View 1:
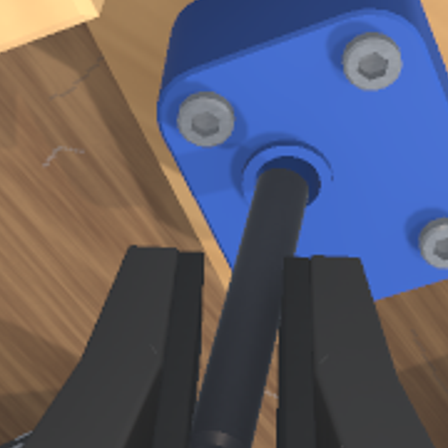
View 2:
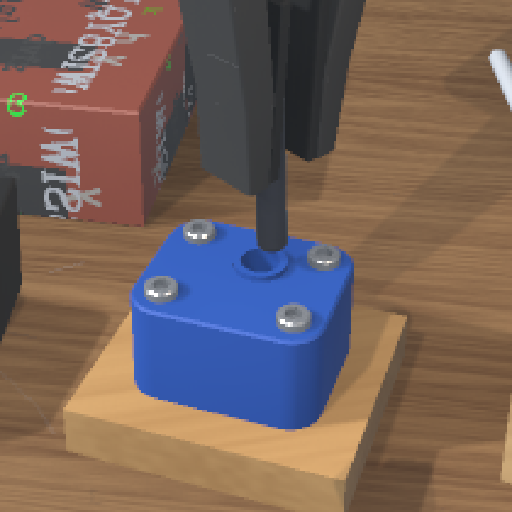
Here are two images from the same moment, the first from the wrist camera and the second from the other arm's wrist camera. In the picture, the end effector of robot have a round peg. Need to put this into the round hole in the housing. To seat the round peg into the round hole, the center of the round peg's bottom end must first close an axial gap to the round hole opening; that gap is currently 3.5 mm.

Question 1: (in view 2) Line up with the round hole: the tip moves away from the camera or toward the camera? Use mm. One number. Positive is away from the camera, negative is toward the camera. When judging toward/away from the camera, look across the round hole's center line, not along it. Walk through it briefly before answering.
View 2: tip at [272, 248], round hole at [260, 260]
View 1: tip at [283, 183], round hole at [287, 184]
Let g be the gap along the axis, d the offset away from view 2's camera, and s the offset to the right in view 2
s ≈ 2.0 mm
In view 2 it looks 2.1 mm out along the axis: 0.81 g + 0.59 d = 2.1
In view 1 it looks -0.3 mm across the axis (right is positive): -0.77 d - 0.64 s = -0.3
Solving: g = 3.5 mm, d = -1.3 mm
Answer: 1.3
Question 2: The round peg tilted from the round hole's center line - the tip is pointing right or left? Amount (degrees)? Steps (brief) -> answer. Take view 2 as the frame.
Tip at [272, 248]
10 mm back along its center line: [271, 194]
If it were straight, that would be at [273, 200]
The difference has a component of 2.1 px left
At about 5.78 px/mm, that's 2.1 / 5.78 = 0.4 mm
Its back end leans asin(0.4 / 10) = 2° that way, so its tip points right
Answer: 2° right
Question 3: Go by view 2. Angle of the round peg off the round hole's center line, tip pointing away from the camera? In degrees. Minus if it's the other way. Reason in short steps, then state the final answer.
Tip at [272, 248]
10 mm back along its center line: [271, 194]
If it were straight, that would be at [273, 200]
The difference has a component of 7.6 px away from the camera
At about 3.18 px/mm, that's 7.6 / 3.18 = 2.4 mm
Its back end leans asin(2.4 / 10) = 14° that way, so its tip points toward the camera
Answer: -14
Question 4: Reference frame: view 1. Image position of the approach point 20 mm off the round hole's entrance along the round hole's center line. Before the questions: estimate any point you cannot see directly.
[287, 298]
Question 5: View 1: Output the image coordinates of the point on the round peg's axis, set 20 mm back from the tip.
[247, 328]
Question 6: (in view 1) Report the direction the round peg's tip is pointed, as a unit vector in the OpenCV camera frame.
[0.20, -0.64, 0.74]
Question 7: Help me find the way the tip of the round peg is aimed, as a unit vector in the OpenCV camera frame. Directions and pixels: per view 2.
[0.03, 0.97, 0.23]
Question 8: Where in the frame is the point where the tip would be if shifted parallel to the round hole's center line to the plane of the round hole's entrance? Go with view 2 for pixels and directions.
[272, 264]
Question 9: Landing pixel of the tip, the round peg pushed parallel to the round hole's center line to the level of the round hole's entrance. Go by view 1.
[284, 165]
